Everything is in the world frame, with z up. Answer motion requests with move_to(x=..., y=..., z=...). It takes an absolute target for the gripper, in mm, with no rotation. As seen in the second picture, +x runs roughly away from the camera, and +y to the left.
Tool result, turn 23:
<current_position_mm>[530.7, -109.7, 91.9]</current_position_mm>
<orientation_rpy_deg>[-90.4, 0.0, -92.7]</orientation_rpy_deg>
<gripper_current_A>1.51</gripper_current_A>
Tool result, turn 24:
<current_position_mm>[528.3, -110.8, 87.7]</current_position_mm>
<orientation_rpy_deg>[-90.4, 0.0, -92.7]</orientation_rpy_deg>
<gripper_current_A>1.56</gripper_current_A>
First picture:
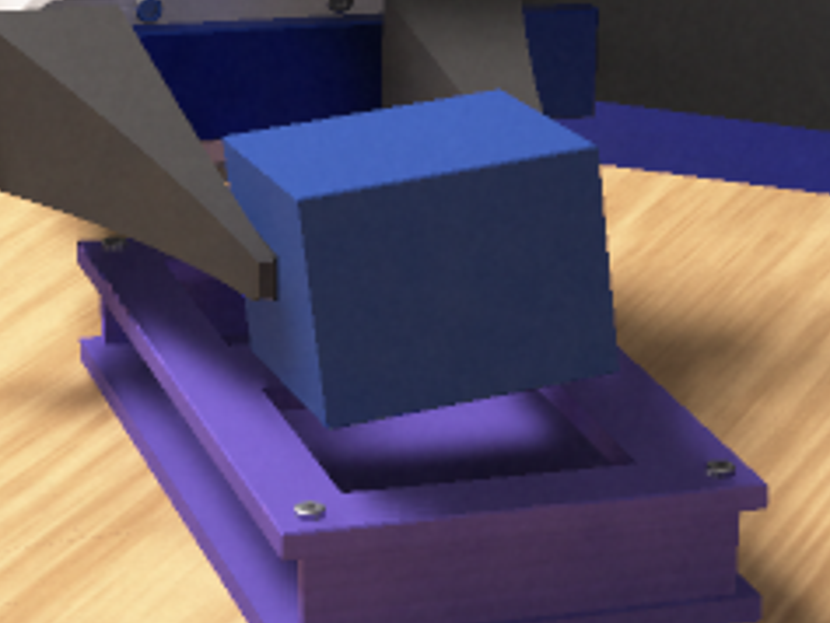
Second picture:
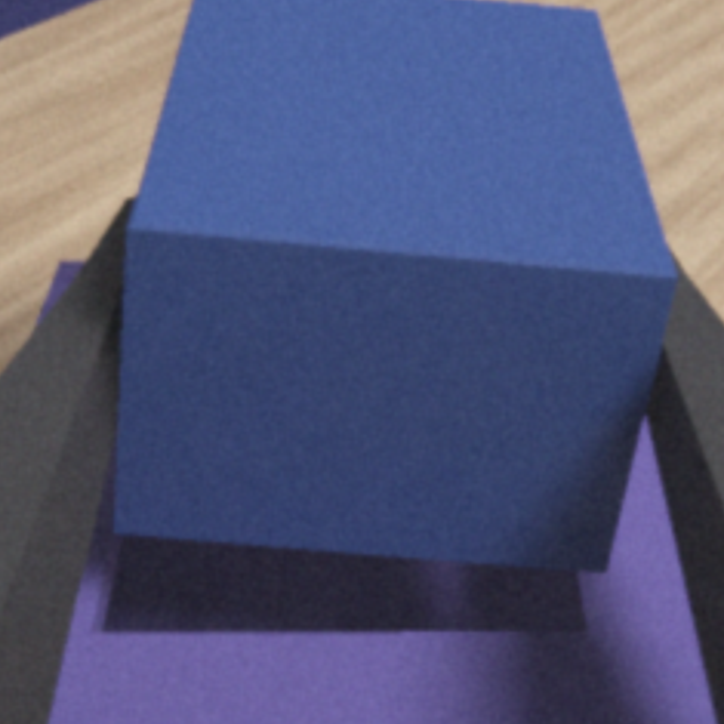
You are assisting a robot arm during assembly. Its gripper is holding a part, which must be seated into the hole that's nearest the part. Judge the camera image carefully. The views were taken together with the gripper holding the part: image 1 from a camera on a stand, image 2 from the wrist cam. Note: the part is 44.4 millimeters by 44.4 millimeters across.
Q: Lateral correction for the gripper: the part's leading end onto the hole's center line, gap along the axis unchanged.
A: move_to(x=528.7, y=-108.5, z=87.7)
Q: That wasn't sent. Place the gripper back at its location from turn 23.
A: move_to(x=530.7, y=-109.7, z=91.9)
